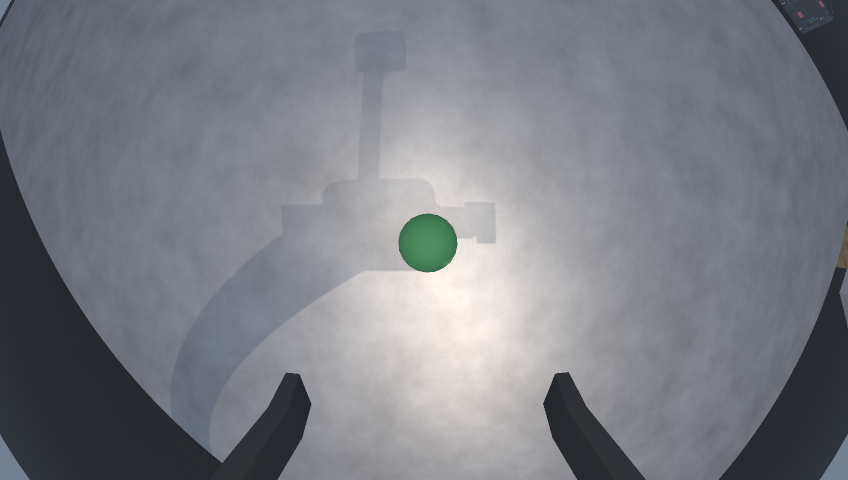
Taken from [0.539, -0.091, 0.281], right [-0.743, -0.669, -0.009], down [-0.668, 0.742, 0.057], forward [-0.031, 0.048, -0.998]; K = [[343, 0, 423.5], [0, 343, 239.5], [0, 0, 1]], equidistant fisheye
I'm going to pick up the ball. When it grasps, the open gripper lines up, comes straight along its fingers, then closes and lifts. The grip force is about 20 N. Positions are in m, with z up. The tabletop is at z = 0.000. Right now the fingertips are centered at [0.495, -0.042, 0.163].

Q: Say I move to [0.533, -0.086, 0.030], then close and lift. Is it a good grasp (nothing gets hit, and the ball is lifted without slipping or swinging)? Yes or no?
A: Yes

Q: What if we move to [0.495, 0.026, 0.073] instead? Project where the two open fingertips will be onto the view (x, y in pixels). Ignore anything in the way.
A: [294, 388] and [430, 395]

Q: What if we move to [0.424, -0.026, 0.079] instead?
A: [417, 411] and [555, 403]

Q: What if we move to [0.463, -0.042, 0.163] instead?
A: [368, 438] and [592, 425]

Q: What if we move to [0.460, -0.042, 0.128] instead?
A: [383, 402] and [568, 393]

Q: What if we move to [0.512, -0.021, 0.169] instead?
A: [244, 397] and [485, 411]

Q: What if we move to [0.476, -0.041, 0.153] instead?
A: [345, 408] and [564, 402]

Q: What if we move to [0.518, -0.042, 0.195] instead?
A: [220, 384] and [534, 398]

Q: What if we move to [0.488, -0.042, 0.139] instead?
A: [335, 376] and [541, 374]
